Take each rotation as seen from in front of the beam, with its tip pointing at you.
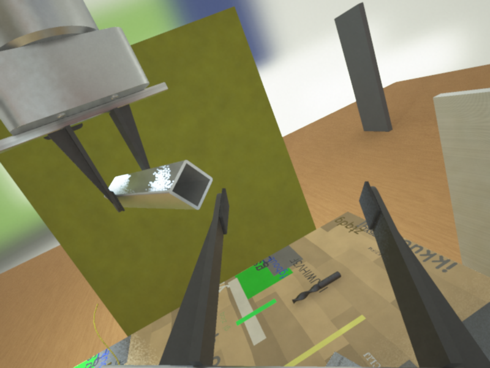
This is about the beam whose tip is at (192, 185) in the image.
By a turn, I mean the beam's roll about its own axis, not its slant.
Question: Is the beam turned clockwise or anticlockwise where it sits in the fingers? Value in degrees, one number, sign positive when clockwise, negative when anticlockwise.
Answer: -30
